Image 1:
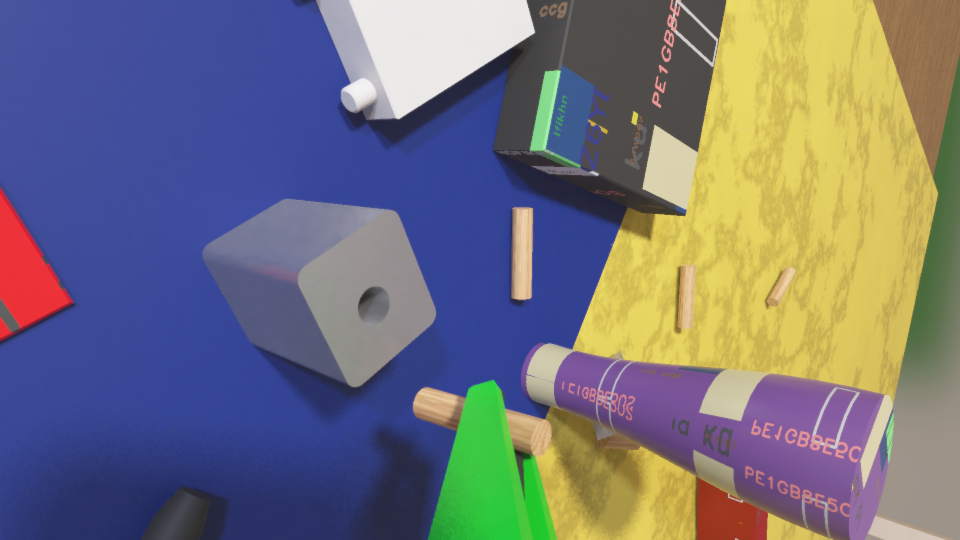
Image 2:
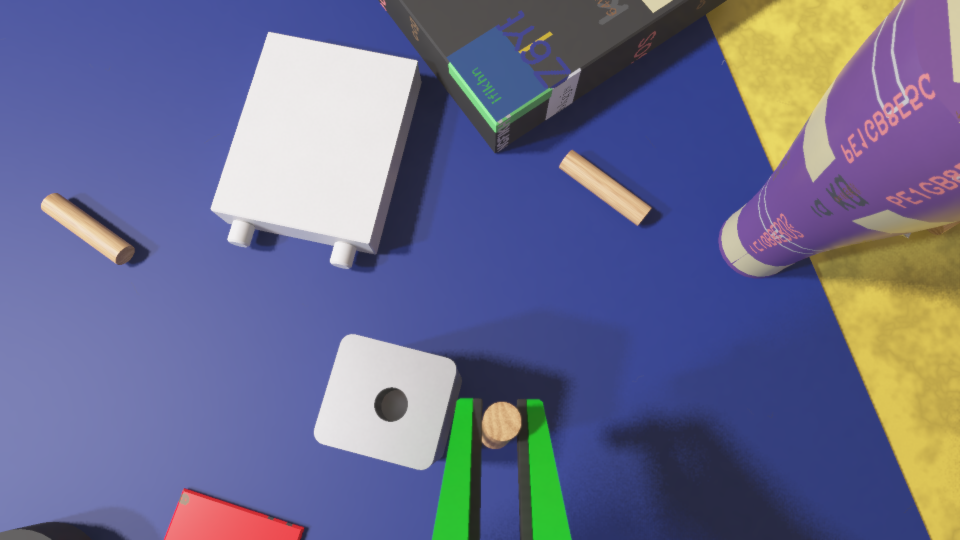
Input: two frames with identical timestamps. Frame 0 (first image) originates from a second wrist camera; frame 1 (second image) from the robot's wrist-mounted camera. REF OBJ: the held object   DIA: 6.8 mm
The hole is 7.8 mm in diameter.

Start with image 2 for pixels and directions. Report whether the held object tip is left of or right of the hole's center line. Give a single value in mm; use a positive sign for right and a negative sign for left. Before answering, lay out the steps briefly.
Leading end at (495, 433), hole at (391, 404)
Gap along the axis ≈ 3.2 mm
Pushed straight in, it lands at (494, 433)
Its miss has a component of 104.3 px right
Scale that way ≈ 4.4 px/mm
Offset = 104.3 / 4.4 = 23.7 mm
Answer: 23.7
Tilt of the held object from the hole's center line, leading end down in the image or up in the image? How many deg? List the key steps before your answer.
Leading end at (495, 433)
20 mm back along its center line: (499, 425)
If it were straight, that would be at (496, 434)
The difference has a component of 8.7 px up in the image
At about 5.36 px/mm, that's 8.7 / 5.36 = 1.6 mm
Its tail end leans asin(1.6 / 20) = 5° that way, so its leading end points down in the image
Answer: down, 5°
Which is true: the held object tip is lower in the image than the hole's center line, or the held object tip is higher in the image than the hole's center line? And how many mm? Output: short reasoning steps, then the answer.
Leading end at (495, 433), hole at (391, 404)
Gap along the axis ≈ 3.2 mm
Pushed straight in, it lands at (494, 433)
Its miss has a component of 28.6 px down in the image
Scale that way ≈ 4.51 px/mm
Offset = 28.6 / 4.51 = 6.3 mm
Answer: lower, 6.3 mm
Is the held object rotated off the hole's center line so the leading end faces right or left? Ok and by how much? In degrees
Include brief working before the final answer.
Leading end at (495, 433)
20 mm back along its center line: (499, 425)
If it were straight, that would be at (496, 434)
The difference has a component of 2.9 px right
At about 5.21 px/mm, that's 2.9 / 5.21 = 0.6 mm
Its tail end leans asin(0.6 / 20) = 2° that way, so its leading end points left
Answer: left, 2°
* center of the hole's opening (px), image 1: (374, 305)
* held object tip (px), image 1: (424, 403)
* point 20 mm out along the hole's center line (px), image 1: (443, 324)
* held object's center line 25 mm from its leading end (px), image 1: (521, 432)
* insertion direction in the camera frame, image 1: [-0.72, -0.13, 0.68]
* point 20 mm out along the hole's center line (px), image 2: (377, 401)
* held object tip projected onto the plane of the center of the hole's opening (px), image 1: (414, 399)
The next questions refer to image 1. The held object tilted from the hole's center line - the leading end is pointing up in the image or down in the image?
down
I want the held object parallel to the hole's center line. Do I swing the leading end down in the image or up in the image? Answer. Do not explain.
up
